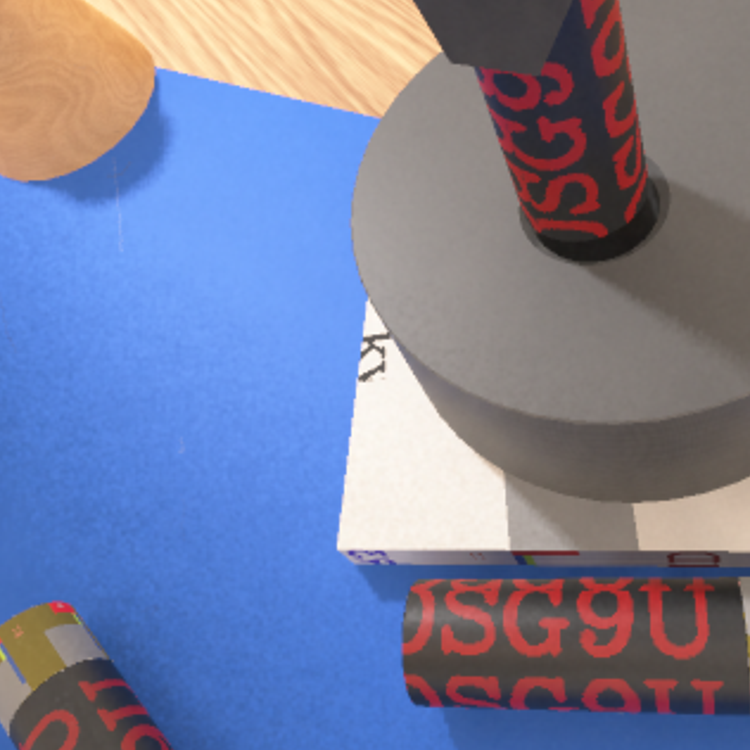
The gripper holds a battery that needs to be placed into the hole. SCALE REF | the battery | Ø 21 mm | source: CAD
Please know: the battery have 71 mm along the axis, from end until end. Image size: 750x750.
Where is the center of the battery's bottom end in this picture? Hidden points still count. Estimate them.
[584, 192]
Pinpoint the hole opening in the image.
[592, 202]
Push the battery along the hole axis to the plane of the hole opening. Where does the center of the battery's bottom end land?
[585, 201]
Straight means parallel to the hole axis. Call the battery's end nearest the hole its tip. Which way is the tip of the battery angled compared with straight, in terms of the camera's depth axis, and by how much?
Toward the camera, 4.8°
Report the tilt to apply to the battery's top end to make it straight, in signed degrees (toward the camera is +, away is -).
+4.8°
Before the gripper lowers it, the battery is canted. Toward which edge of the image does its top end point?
Left
